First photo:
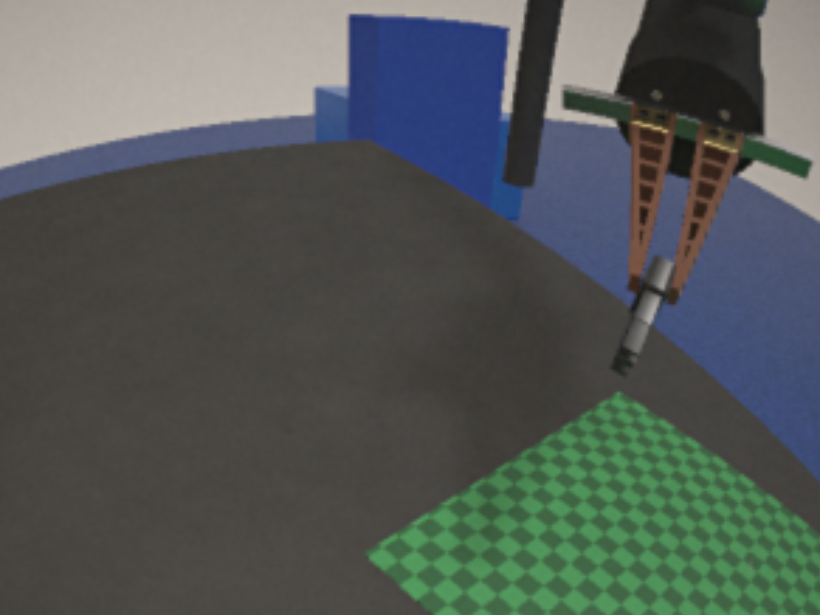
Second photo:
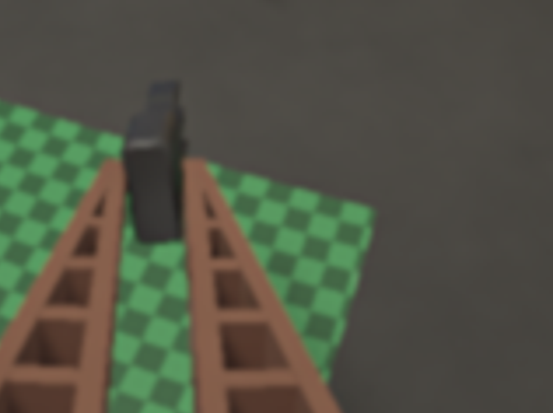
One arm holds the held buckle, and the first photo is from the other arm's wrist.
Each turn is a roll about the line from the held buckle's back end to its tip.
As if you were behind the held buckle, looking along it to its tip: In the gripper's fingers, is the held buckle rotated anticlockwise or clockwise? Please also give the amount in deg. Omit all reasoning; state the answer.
9° anticlockwise

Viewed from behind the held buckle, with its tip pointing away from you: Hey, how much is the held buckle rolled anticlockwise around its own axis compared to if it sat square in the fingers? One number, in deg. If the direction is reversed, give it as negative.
9

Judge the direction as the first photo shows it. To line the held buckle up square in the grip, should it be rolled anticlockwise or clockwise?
anticlockwise
